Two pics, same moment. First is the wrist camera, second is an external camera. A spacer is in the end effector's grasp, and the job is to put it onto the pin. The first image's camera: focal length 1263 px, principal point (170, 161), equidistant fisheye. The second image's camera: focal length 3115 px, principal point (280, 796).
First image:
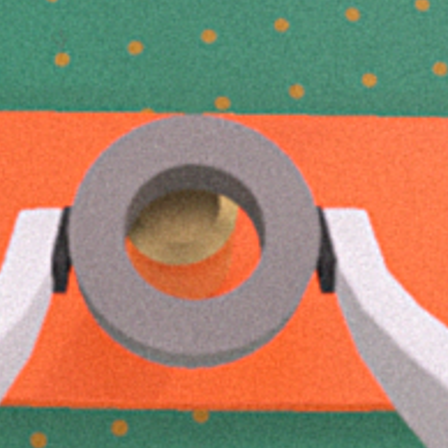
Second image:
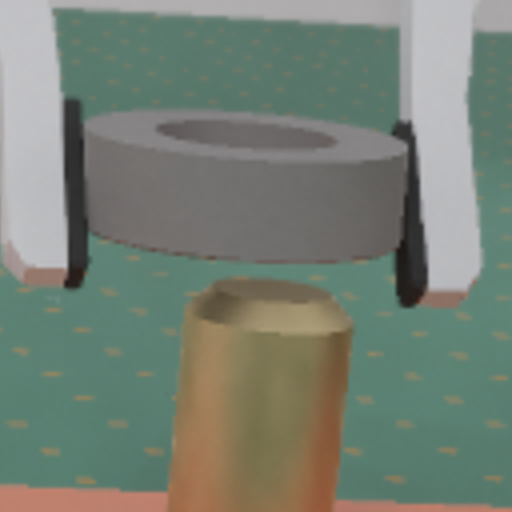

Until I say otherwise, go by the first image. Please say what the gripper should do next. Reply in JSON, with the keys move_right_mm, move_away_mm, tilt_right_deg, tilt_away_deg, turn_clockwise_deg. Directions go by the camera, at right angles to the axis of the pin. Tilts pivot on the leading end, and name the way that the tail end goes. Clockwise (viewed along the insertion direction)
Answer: {"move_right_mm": -1.6, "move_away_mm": 6.9, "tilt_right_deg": -1, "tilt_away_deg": 0, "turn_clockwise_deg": 0}
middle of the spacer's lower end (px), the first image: (192, 252)
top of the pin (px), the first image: (178, 202)
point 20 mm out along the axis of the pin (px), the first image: (177, 136)
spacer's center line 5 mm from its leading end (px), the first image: (193, 239)
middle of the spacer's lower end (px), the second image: (239, 233)
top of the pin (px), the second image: (272, 290)
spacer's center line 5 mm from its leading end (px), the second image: (243, 171)
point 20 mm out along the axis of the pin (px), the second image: (296, 34)
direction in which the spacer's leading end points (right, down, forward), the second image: [-0.07, 0.94, 0.34]
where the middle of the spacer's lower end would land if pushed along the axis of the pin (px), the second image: (236, 271)
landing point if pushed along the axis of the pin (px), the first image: (192, 260)

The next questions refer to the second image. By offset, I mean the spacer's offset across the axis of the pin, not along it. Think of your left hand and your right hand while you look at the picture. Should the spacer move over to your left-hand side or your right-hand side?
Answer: It should move over to the right-hand side.

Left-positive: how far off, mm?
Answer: 3.0 mm
